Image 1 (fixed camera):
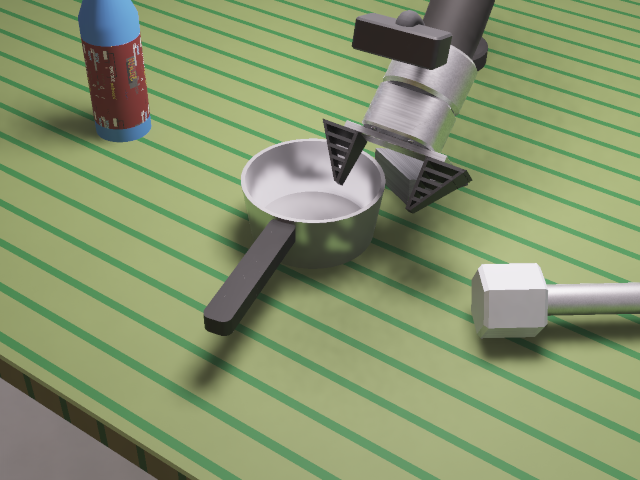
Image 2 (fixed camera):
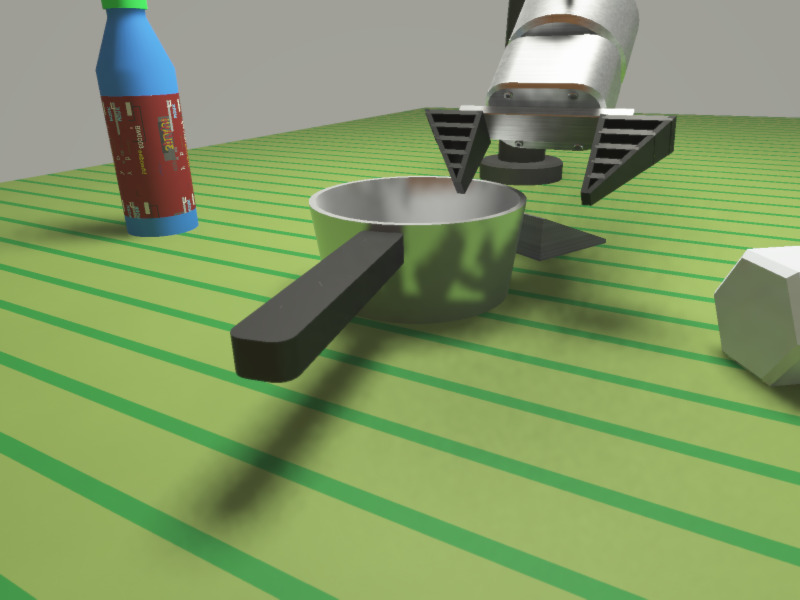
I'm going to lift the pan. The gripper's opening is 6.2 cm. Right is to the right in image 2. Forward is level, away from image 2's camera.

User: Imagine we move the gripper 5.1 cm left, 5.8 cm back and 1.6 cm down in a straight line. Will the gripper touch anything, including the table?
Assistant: Yes.
